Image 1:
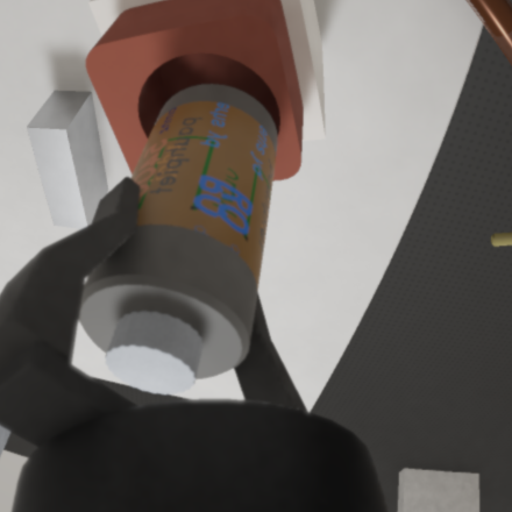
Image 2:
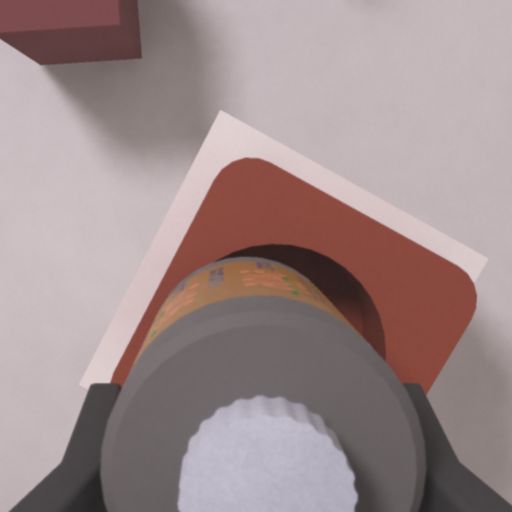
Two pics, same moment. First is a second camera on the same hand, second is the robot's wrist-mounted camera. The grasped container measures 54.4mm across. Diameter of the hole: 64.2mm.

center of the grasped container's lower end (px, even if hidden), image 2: (245, 352)
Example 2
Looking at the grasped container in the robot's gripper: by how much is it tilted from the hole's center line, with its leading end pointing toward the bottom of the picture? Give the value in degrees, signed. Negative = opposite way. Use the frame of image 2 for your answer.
0
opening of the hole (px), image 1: (207, 118)
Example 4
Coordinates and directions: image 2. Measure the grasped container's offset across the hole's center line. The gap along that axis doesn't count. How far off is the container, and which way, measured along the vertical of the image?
1.6 mm toward the top
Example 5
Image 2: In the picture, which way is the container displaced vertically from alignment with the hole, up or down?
Up
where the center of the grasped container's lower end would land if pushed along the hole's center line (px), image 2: (245, 350)
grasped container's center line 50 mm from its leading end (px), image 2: (251, 393)
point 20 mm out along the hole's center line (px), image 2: (278, 371)
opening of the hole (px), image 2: (274, 356)
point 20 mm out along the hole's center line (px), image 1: (199, 144)
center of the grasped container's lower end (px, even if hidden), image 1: (217, 135)
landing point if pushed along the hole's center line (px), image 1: (217, 132)
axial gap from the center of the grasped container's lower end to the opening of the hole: 2.0 mm
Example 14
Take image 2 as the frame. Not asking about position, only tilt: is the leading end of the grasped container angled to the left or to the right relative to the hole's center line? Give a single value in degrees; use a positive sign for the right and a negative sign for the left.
0
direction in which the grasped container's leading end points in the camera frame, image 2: [0.00, -0.20, 0.98]
